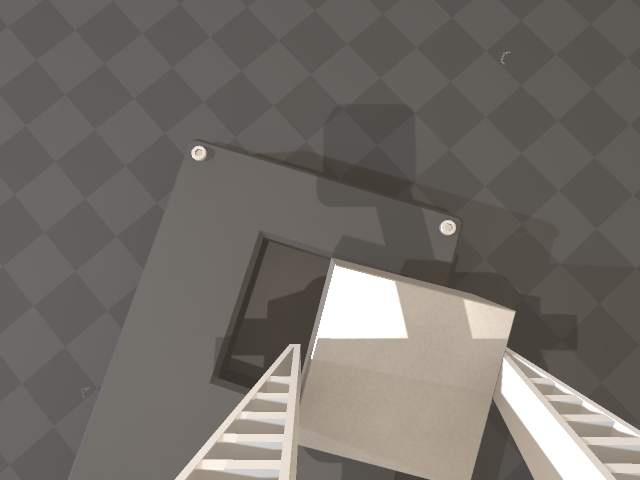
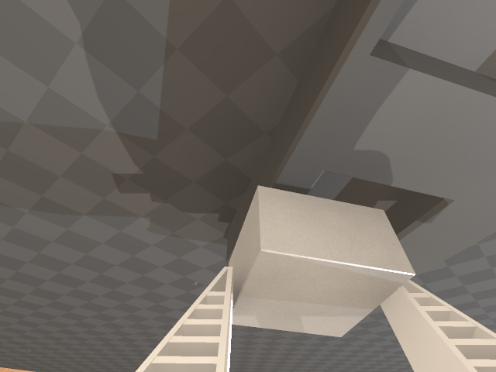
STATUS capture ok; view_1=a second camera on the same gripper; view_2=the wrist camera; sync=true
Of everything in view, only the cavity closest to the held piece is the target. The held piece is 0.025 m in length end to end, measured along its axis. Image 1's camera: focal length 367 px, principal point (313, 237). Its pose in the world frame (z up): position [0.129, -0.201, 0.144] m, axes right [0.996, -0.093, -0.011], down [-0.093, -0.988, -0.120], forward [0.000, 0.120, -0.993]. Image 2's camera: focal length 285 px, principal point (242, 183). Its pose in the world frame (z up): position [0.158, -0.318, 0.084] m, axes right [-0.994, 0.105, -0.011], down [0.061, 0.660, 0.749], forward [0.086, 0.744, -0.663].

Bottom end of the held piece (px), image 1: (383, 345)
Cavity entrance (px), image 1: (310, 328)
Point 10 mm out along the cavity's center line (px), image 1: (309, 332)
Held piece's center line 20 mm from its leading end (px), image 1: (397, 370)
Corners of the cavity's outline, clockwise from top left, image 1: (263, 236), (402, 279), (361, 427), (216, 379)
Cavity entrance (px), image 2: (350, 226)
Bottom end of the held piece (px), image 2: (298, 238)
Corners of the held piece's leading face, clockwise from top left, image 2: (257, 184), (383, 209), (327, 277), (228, 262)
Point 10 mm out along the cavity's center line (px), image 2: (356, 248)
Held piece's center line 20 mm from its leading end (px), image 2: (306, 287)
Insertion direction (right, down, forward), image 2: [0.01, -0.75, 0.66]
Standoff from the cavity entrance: 8 mm
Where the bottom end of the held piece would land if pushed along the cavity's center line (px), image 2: (295, 220)
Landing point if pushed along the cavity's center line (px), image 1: (379, 341)
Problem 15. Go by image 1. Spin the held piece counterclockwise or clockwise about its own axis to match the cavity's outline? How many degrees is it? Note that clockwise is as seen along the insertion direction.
Clockwise, 3°
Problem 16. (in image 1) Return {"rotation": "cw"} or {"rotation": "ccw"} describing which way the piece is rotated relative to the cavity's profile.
{"rotation": "ccw"}
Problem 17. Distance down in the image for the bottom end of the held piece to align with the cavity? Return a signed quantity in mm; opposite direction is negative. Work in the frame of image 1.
-4
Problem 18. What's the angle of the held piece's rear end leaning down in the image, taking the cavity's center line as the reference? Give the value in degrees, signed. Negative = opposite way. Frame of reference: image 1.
8
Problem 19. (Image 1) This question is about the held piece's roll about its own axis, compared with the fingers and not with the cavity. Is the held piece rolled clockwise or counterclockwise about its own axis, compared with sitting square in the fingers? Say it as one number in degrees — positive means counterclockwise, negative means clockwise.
-14
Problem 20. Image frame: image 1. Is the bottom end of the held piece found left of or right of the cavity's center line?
Right
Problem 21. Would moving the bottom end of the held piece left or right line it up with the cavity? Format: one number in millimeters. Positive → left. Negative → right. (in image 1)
22
